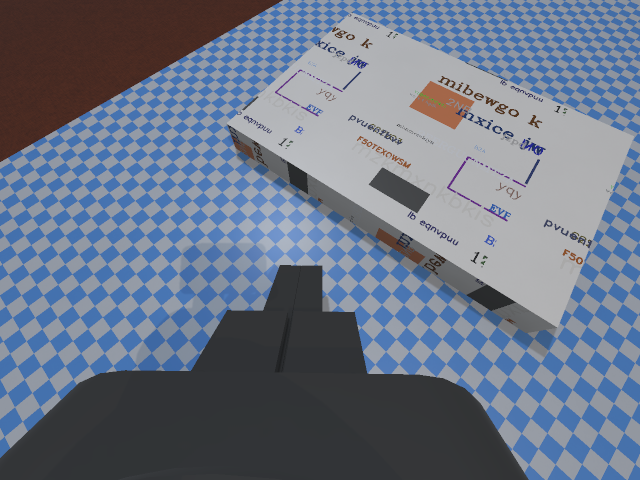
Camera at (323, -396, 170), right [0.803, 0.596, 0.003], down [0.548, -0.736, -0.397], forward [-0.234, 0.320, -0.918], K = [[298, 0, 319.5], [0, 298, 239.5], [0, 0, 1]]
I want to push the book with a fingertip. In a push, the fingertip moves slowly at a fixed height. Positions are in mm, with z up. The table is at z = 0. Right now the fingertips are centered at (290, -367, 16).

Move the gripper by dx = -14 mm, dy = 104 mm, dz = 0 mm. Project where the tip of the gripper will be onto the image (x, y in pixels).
(381, 143)

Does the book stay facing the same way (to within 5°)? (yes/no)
no

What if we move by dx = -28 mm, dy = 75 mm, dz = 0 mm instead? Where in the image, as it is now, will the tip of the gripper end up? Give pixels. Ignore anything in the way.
(338, 162)

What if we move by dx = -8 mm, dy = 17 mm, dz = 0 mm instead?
(308, 247)

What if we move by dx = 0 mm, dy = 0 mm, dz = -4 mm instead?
(301, 282)
